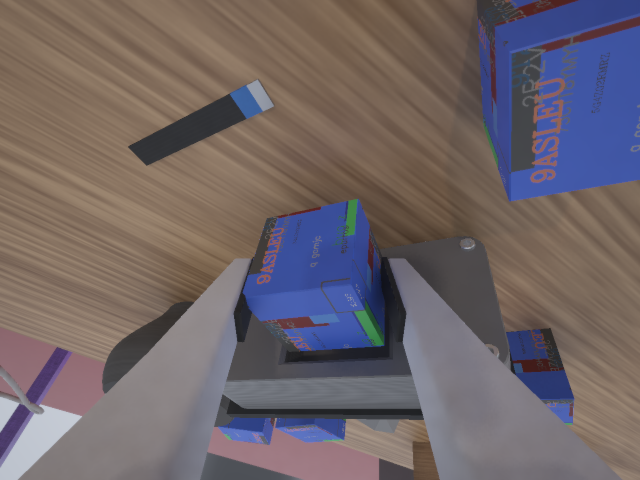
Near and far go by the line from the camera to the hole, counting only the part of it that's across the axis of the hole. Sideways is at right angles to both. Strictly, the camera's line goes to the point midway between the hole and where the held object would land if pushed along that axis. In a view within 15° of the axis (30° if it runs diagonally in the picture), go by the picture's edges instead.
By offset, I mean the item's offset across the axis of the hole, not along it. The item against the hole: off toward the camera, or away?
toward the camera
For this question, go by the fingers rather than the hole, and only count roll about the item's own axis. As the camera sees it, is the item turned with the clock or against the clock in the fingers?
with
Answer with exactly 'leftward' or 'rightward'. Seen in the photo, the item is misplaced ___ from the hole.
rightward
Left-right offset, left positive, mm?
-1 mm
